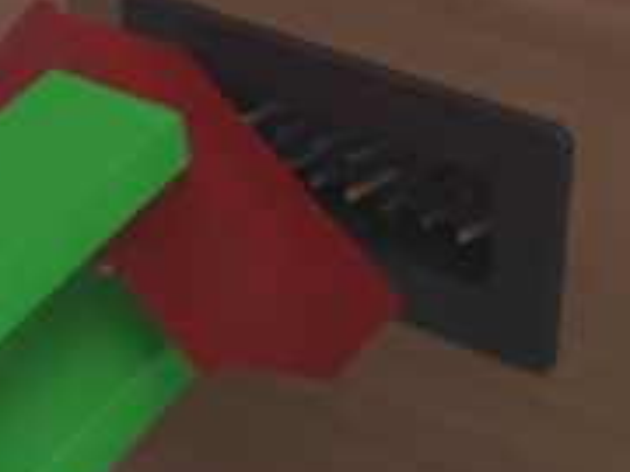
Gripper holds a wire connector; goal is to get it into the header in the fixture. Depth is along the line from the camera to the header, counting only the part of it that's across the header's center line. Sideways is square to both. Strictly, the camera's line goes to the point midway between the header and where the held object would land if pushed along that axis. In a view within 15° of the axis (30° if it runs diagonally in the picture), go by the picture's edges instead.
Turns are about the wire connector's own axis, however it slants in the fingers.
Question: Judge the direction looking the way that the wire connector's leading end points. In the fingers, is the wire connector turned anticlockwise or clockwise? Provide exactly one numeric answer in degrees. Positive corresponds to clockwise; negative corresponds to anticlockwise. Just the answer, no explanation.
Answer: +25
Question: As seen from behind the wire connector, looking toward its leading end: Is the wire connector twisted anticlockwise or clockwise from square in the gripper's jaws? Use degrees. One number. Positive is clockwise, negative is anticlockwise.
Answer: +25
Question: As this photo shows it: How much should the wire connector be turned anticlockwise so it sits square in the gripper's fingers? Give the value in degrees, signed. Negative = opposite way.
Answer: +25
